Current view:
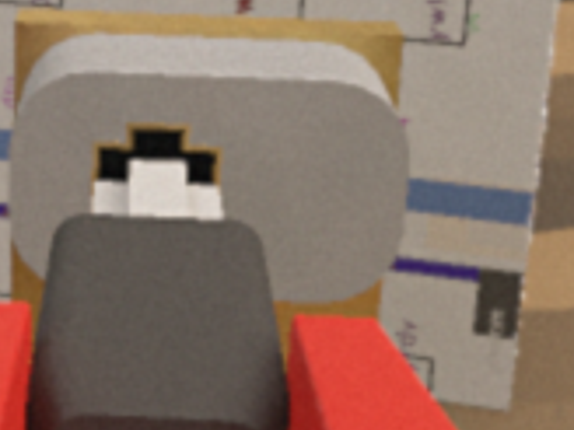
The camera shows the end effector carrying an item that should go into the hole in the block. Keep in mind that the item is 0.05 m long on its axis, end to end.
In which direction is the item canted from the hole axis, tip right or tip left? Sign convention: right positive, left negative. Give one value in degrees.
-0.2
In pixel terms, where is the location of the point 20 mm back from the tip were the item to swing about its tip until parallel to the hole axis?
(154, 299)
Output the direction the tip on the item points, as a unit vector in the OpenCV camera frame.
[0.05, -0.29, 0.96]
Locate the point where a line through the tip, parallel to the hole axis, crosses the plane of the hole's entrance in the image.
(155, 181)
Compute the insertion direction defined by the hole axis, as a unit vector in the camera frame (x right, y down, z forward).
[0.06, -0.29, 0.96]
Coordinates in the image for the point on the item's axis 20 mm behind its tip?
(155, 299)
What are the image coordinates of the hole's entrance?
(155, 181)
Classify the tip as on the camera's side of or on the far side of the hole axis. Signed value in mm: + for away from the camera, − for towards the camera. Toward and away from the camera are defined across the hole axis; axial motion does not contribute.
0.0
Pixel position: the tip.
(155, 216)
